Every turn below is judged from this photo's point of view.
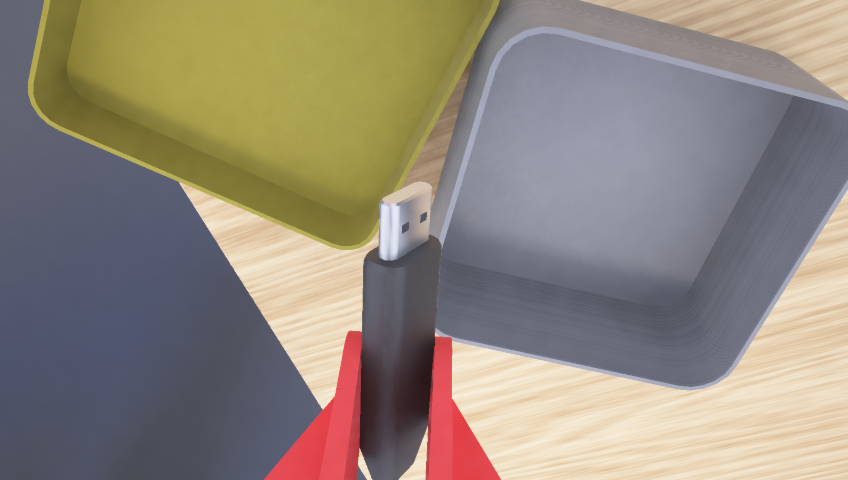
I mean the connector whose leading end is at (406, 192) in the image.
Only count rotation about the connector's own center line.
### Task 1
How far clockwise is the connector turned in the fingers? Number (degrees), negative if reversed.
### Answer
+31
